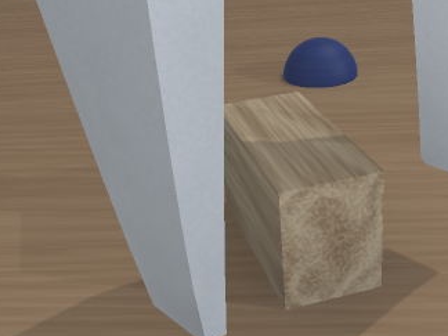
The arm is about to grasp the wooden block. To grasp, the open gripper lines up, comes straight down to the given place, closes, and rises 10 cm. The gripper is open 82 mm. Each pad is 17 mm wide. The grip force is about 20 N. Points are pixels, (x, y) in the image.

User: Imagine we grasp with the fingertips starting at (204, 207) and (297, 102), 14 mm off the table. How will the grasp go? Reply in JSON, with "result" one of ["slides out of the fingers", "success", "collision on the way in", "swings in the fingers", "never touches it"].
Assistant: {"result": "slides out of the fingers"}
